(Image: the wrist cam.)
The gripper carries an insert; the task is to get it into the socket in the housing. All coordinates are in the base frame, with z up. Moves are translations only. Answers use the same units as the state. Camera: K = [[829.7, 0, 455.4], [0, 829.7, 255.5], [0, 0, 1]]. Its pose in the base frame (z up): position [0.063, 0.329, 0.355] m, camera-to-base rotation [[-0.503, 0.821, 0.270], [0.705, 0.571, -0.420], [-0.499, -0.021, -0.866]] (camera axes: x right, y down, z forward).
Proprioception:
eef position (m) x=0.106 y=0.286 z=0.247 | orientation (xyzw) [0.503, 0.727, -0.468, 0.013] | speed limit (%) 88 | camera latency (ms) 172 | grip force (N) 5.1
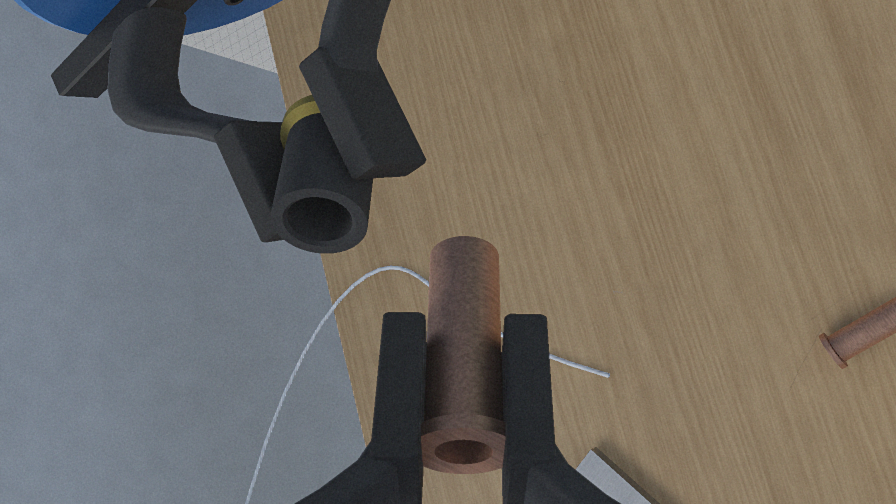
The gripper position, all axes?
x=0.106 y=0.286 z=0.247
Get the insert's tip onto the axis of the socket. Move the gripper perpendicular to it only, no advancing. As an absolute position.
x=0.121 y=0.268 z=0.257
